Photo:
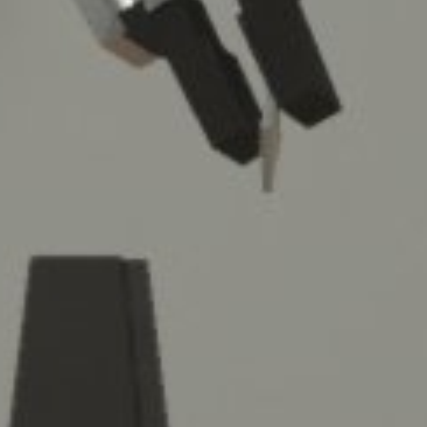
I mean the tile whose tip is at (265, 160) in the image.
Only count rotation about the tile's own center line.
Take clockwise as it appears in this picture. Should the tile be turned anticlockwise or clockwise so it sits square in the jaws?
anticlockwise
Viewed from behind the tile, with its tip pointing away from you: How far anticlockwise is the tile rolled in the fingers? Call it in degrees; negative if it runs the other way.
31
